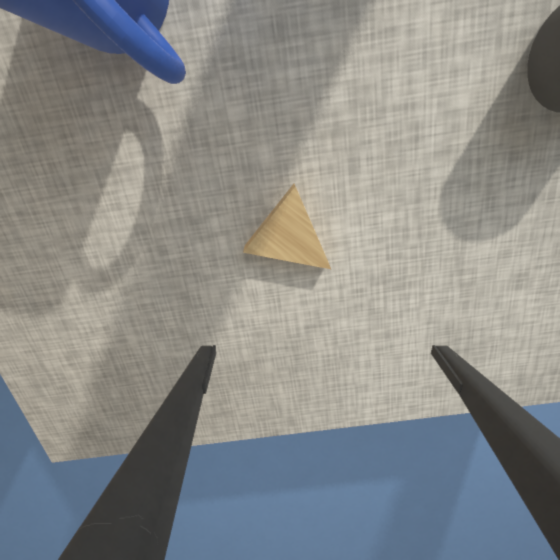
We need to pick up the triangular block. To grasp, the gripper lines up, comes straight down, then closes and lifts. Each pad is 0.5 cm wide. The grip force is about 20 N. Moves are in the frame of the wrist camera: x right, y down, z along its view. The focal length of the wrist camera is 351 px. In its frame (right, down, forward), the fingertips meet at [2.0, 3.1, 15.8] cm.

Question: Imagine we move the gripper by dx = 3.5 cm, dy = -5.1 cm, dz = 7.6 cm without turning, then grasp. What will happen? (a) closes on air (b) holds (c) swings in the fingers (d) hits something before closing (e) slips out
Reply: d

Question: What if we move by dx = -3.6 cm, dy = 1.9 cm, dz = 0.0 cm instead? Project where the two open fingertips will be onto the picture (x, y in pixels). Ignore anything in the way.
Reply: [135, 391] and [351, 391]
